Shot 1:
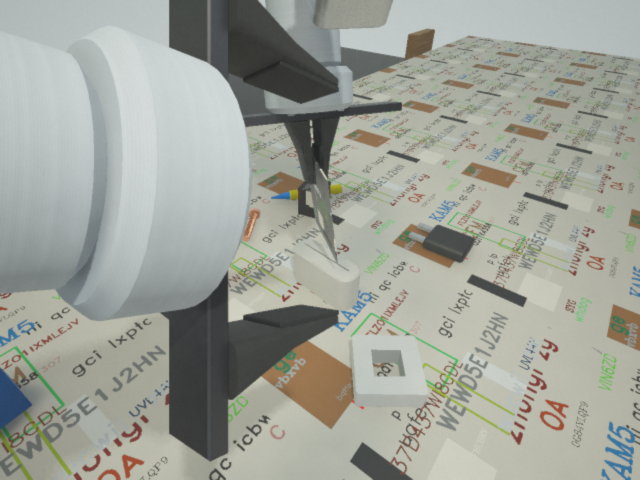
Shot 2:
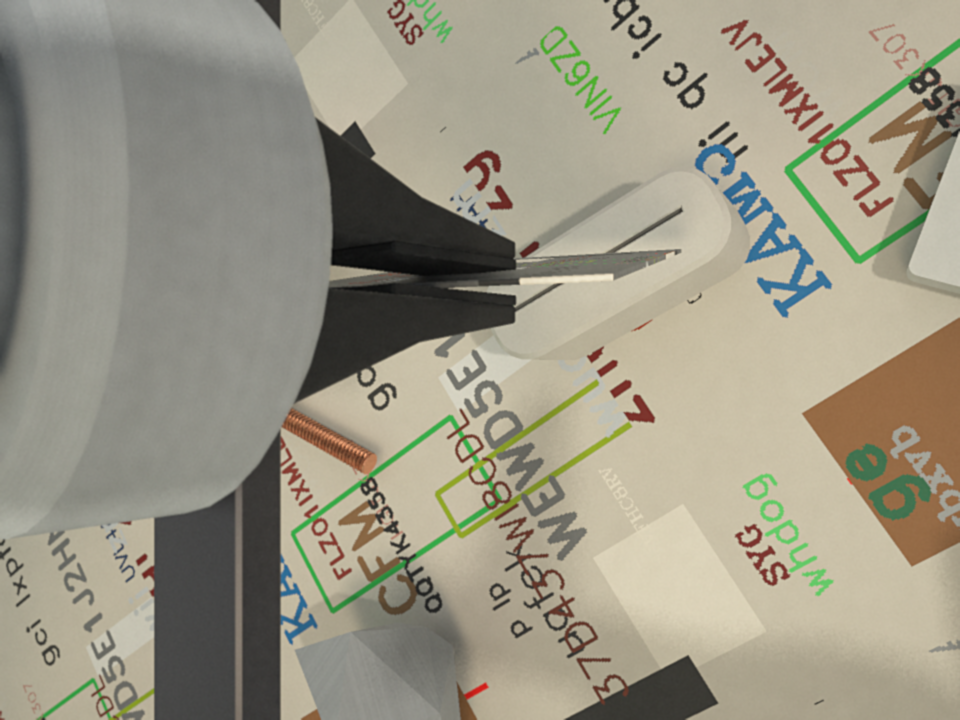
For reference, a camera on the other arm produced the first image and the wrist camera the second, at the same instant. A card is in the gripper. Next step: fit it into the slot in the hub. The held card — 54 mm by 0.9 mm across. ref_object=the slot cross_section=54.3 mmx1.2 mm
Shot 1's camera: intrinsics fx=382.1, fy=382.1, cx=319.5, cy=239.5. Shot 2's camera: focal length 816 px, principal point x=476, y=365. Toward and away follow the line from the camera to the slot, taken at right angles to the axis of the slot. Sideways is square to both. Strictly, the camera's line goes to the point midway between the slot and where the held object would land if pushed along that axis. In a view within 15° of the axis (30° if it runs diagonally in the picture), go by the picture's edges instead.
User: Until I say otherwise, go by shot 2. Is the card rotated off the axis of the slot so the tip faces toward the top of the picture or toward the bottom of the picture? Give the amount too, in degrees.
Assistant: 7 deg up

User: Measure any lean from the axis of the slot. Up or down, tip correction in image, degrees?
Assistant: Down 7°

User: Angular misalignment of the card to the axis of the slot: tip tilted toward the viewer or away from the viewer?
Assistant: Away

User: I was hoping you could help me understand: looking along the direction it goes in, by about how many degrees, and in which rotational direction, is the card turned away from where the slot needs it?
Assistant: 28° clockwise

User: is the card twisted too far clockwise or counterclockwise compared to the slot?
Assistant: clockwise

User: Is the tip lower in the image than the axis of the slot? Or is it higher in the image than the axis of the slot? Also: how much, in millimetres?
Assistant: 0.1 mm higher

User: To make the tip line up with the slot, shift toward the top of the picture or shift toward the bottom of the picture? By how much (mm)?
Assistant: 0.1 mm down

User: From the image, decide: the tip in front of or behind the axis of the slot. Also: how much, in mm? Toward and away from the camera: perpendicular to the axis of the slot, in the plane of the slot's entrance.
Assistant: 0.1 mm in front
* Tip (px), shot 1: x=326, y=241
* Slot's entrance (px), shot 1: x=325, y=256
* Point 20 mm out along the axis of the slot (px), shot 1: x=326, y=238
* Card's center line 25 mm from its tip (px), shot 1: x=323, y=220
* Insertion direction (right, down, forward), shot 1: [-0.02, 0.79, 0.61]
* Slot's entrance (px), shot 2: x=588, y=265
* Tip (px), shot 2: x=566, y=257
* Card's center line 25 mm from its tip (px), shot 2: x=538, y=262
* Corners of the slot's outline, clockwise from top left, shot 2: x=505, y=312, x=676, y=209, x=679, y=213, x=507, y=316
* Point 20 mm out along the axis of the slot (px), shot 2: x=561, y=256
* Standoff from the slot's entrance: 17.1 mm
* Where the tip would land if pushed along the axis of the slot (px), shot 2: x=588, y=265
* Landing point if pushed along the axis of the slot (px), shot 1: x=325, y=256
